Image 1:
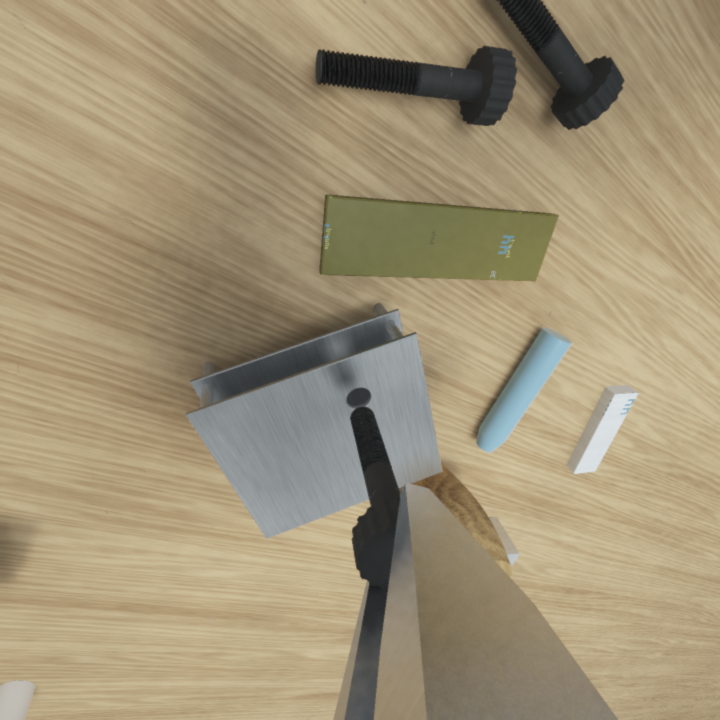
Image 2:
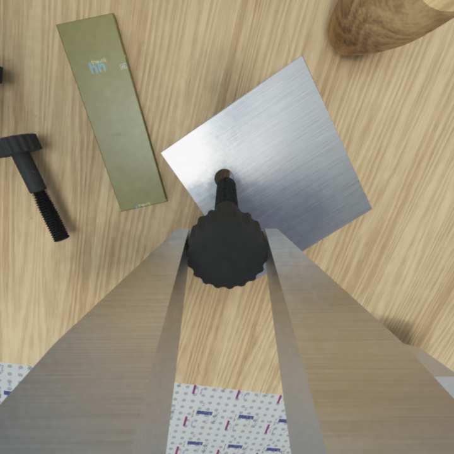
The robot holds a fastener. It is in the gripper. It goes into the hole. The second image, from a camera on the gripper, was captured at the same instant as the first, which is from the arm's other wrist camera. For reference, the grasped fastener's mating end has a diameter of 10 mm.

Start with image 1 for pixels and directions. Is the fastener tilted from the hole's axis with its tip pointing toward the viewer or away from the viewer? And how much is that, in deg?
8 degrees away
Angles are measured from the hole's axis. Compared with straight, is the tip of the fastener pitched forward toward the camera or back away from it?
The tip is pitched back away from the camera.
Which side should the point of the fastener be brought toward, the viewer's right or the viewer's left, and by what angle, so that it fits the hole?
The viewer's left, 4°
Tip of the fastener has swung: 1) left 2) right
2
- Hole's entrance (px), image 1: (358, 398)
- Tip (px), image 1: (362, 416)
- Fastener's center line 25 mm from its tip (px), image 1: (373, 456)
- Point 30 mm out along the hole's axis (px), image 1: (379, 447)
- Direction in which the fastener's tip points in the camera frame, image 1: [-0.15, -0.42, 0.89]
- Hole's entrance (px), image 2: (224, 178)
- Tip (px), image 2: (226, 185)
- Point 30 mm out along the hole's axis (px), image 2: (229, 188)
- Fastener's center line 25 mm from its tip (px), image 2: (226, 203)
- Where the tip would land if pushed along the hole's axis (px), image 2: (224, 182)
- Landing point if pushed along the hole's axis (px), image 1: (354, 398)
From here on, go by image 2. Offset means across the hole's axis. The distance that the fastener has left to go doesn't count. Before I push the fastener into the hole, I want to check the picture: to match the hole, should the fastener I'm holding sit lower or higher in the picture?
higher
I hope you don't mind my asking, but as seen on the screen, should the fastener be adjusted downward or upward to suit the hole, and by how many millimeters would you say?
Upward, 2 mm
